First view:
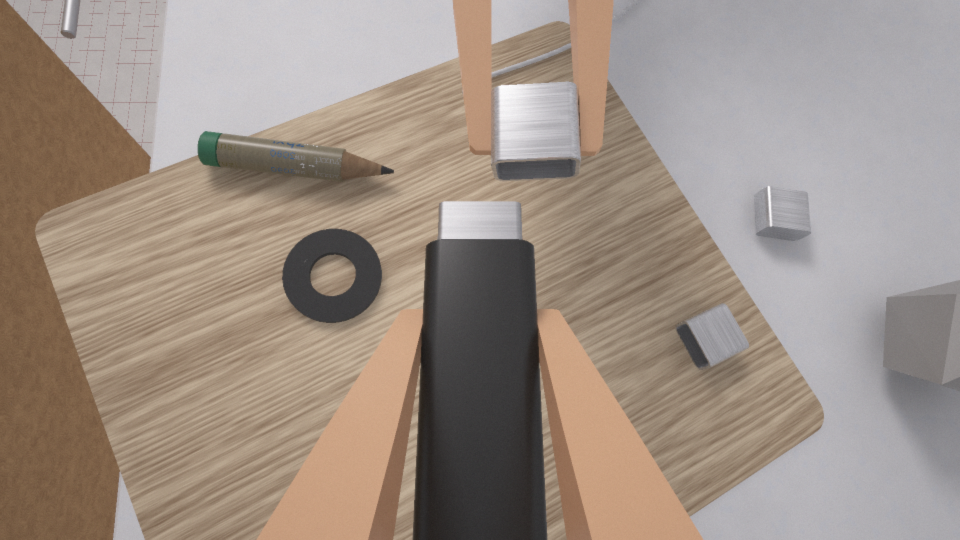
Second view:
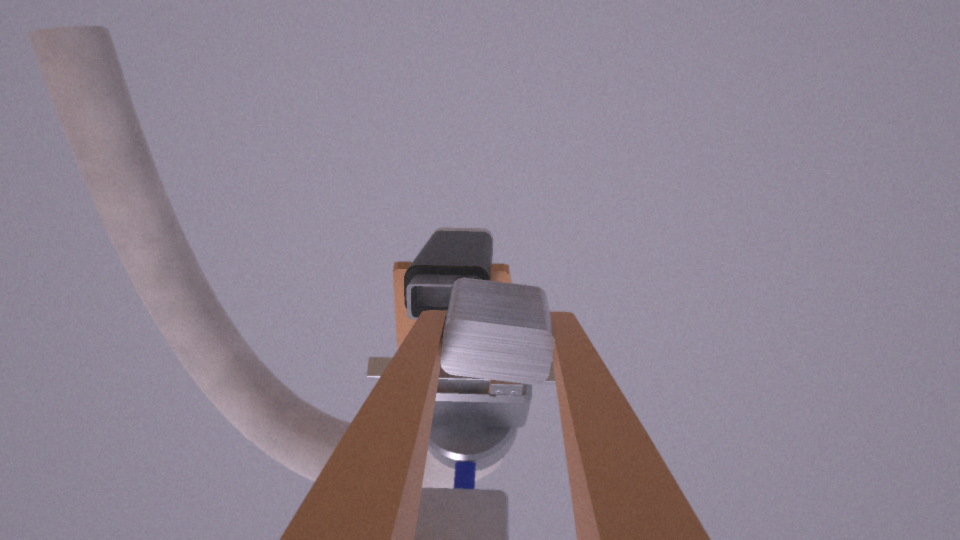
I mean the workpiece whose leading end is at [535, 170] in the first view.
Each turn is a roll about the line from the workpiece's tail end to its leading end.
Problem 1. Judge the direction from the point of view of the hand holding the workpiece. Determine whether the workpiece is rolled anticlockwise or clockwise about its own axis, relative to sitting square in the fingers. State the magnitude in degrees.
7° clockwise
